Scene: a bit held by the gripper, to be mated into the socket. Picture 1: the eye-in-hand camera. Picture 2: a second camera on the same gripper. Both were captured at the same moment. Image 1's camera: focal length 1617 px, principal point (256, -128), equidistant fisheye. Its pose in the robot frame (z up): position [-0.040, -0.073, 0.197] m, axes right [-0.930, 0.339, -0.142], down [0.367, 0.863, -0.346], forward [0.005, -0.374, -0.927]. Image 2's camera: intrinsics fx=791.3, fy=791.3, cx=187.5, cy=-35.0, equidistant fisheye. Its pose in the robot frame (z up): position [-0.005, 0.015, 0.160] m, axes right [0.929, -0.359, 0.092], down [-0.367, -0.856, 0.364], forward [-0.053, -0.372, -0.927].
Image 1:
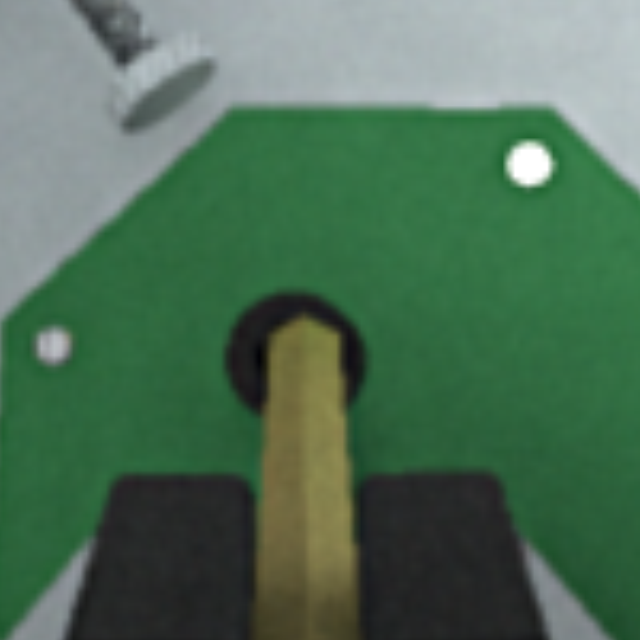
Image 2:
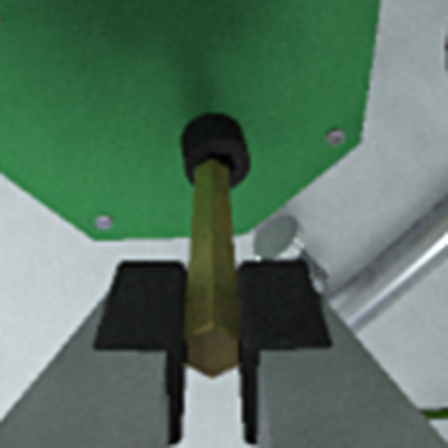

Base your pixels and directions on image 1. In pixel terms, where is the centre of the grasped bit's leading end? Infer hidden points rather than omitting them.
(304, 350)
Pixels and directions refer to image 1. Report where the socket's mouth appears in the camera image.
(292, 357)
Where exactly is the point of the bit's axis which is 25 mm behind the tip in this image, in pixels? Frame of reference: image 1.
(305, 430)
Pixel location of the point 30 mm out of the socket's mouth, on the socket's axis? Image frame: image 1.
(252, 339)
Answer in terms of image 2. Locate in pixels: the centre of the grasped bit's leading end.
(211, 176)
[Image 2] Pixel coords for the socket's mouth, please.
(217, 166)
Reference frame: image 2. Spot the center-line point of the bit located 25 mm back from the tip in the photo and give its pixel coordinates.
(211, 212)
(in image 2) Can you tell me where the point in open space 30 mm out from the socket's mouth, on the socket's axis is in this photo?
(237, 256)
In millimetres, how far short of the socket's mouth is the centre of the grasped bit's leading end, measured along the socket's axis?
2.8 mm
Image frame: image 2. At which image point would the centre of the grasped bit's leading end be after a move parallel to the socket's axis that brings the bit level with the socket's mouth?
(210, 169)
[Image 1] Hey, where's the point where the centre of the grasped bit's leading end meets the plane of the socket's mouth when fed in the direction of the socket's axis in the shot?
(307, 352)
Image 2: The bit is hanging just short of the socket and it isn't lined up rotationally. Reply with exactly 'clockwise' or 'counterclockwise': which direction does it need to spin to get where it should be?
counterclockwise
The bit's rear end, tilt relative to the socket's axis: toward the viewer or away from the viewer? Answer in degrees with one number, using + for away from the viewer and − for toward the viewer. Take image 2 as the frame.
-22
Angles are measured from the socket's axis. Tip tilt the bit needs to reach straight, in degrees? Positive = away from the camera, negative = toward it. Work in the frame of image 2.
-22°
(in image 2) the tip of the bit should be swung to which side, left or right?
left
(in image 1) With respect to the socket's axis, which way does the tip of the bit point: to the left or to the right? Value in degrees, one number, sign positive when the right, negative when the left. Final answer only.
-6
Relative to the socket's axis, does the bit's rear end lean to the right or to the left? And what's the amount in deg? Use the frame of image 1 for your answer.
6 degrees right
